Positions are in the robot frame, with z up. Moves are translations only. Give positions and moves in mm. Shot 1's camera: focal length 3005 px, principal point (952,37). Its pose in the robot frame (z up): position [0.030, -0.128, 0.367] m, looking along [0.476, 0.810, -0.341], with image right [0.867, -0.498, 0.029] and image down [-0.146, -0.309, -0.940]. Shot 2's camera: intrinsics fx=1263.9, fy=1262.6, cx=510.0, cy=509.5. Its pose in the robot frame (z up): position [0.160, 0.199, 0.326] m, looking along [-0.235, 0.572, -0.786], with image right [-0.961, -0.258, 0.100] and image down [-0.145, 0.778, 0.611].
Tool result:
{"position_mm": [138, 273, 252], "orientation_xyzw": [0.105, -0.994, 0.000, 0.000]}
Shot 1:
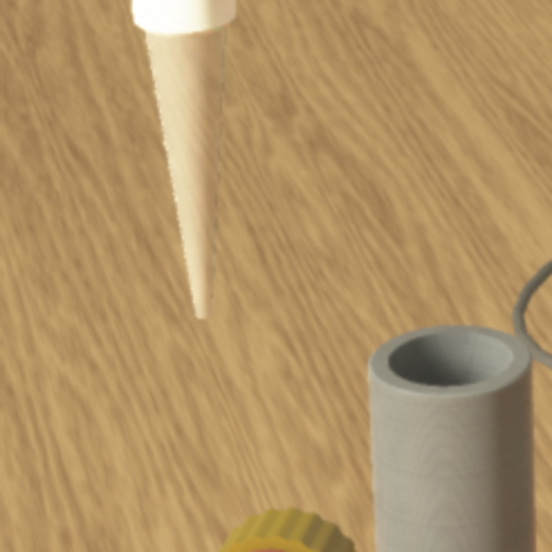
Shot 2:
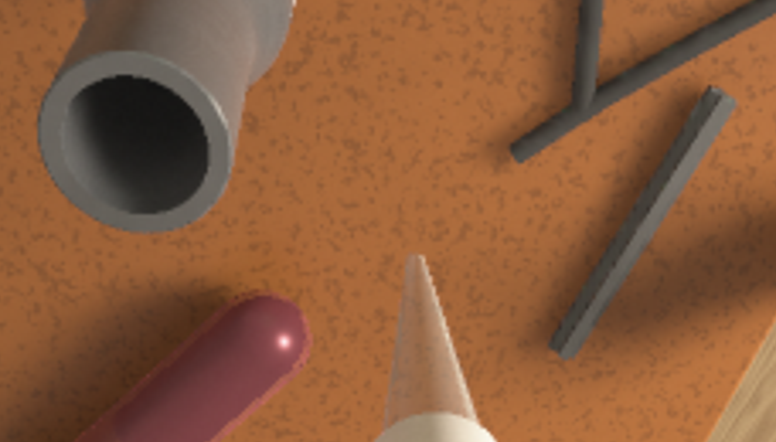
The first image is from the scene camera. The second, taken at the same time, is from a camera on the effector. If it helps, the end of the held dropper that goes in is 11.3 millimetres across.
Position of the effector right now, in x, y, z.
[138, 273, 252]

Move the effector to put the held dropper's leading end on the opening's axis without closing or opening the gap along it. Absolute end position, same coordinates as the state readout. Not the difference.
[175, 272, 252]

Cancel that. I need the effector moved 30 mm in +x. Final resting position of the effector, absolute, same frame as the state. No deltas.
[168, 273, 252]

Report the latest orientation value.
[0.105, -0.994, 0.000, 0.000]
